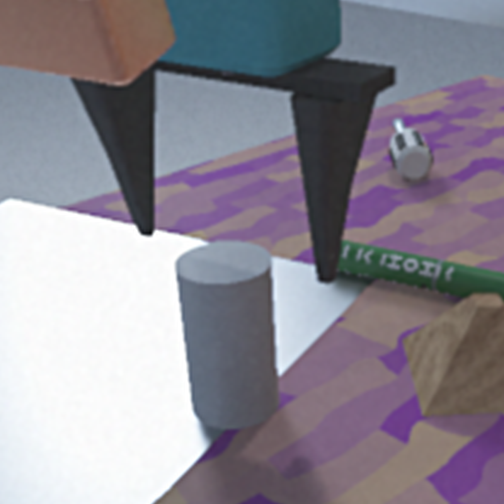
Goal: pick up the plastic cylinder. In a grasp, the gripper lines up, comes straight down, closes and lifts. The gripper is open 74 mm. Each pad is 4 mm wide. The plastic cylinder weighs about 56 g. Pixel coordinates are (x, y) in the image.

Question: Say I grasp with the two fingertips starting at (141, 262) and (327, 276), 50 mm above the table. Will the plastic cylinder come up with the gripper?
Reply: No.
